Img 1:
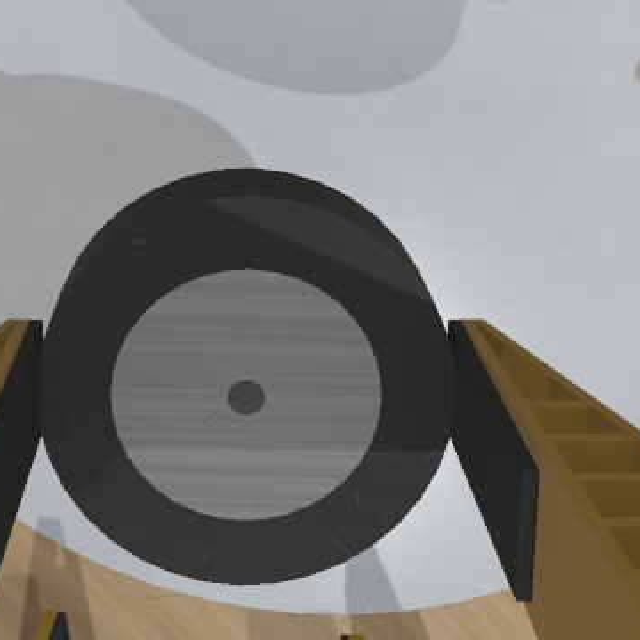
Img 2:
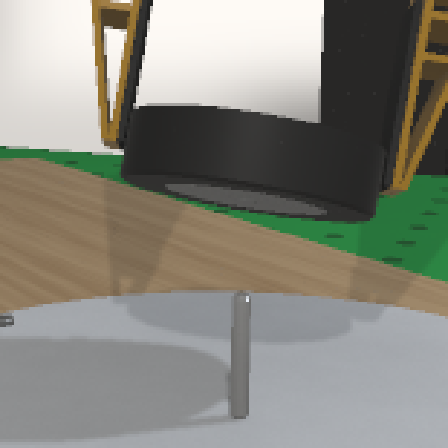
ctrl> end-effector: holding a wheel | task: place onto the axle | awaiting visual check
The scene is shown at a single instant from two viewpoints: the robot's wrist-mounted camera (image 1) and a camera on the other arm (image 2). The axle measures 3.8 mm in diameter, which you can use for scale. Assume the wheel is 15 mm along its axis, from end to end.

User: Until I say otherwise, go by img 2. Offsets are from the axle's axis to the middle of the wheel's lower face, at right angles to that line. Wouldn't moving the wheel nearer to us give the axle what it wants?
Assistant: Yes
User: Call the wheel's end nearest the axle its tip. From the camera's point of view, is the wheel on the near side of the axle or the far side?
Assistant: The far side.
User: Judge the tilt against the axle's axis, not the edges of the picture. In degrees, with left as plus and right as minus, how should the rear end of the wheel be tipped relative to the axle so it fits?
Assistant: +8°
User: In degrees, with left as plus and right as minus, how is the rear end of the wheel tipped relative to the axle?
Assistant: -8°
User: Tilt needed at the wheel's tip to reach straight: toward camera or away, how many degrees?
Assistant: Away, 18°
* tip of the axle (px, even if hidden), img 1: (250, 420)
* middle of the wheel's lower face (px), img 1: (243, 352)
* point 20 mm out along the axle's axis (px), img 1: (233, 511)
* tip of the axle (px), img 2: (241, 293)
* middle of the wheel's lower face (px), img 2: (245, 199)
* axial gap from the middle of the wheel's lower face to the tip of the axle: 14.1 mm
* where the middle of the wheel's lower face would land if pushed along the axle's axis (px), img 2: (243, 259)
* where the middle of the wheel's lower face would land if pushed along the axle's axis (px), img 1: (256, 294)
